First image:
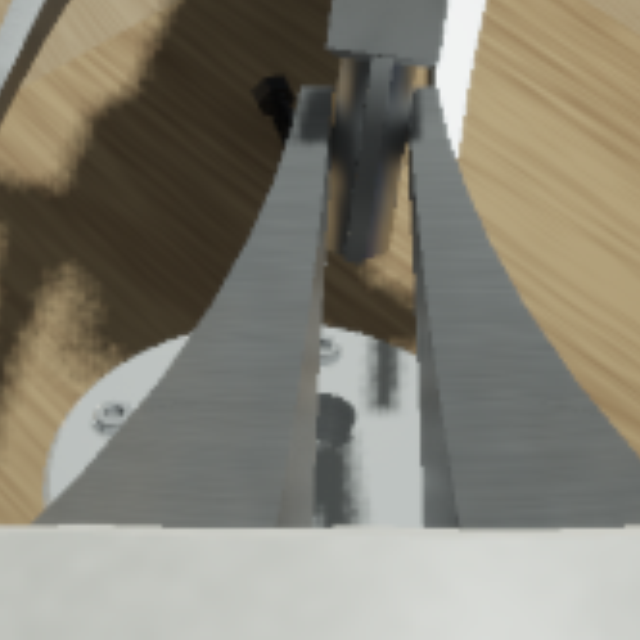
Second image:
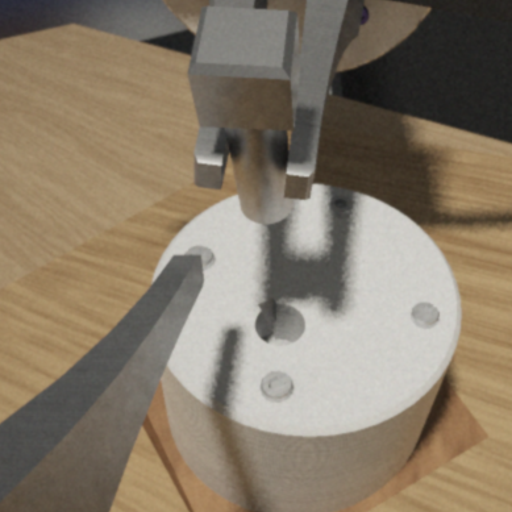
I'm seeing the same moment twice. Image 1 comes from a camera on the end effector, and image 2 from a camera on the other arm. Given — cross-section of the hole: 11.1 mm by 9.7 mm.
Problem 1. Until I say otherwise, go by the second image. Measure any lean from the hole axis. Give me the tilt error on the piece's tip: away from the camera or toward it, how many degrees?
Away from the camera, 8°

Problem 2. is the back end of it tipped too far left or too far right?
left

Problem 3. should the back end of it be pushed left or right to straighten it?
right

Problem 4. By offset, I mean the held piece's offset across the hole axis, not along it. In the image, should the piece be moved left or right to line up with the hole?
Right

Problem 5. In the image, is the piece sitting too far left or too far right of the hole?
Left

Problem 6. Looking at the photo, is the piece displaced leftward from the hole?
Yes

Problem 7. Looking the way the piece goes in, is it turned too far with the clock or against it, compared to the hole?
With it

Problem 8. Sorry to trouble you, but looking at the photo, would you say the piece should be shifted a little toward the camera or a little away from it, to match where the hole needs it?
toward

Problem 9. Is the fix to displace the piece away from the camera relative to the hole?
No

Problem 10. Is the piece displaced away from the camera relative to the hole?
Yes
